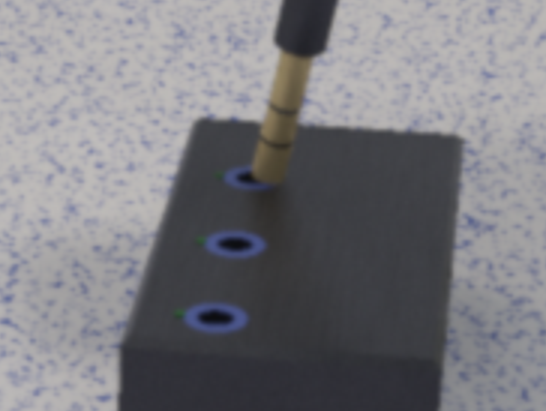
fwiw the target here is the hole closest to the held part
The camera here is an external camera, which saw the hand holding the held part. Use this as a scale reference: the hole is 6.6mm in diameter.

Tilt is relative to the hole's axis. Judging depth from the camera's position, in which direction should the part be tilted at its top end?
Away from the camera's position

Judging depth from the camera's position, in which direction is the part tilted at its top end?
Toward the camera's position

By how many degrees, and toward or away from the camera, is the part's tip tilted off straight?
11 degrees, away from the camera.

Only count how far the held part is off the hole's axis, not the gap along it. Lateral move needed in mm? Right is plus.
-2.8 mm

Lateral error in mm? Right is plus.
2.8 mm

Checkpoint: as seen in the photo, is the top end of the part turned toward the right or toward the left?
right

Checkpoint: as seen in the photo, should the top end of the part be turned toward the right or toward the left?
left

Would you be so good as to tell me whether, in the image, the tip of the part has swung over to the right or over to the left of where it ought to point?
It has swung 9° over to the left.
